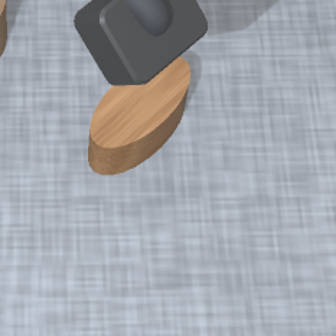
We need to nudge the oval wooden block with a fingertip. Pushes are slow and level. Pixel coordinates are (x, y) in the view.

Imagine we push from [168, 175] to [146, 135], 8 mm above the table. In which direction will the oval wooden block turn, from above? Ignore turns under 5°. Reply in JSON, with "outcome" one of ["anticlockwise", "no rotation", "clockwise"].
{"outcome": "no rotation"}
